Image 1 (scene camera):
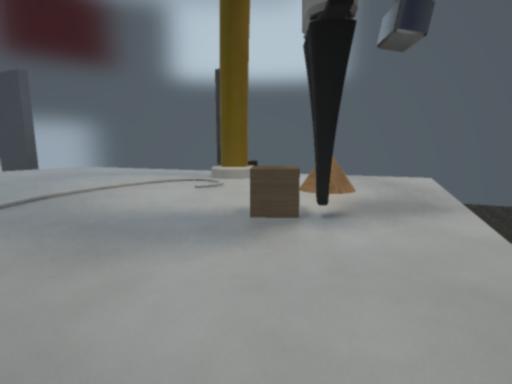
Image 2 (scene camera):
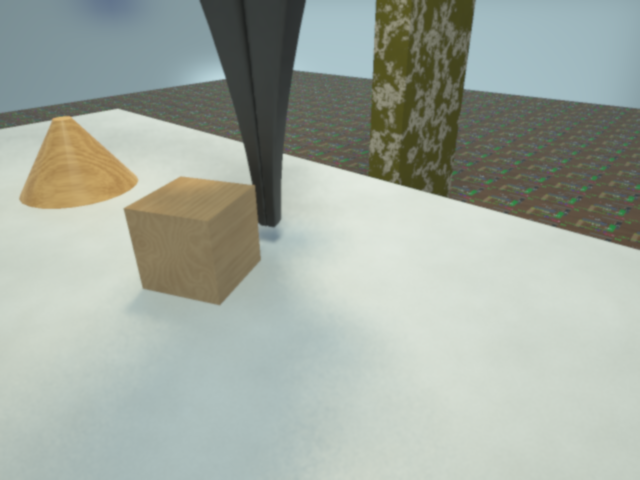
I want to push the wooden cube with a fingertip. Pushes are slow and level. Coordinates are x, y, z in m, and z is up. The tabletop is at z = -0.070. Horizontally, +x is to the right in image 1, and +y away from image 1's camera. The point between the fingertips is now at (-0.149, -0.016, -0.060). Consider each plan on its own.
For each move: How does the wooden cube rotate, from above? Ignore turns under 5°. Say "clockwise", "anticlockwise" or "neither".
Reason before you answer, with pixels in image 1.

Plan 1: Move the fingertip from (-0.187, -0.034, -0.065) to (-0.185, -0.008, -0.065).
Center of mass: (274, 190)
Path: (274, 216) to (274, 208)
The line of the push goes through the center of mass.
That leaves almost no lever to turn it.
Answer: neither

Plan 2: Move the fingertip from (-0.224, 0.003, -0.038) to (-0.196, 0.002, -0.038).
Center of mass: (274, 190)
Path: (226, 174) to (260, 174)
The line of the push goes through the center of mass.
That leaves almost no lever to turn it.
Answer: neither
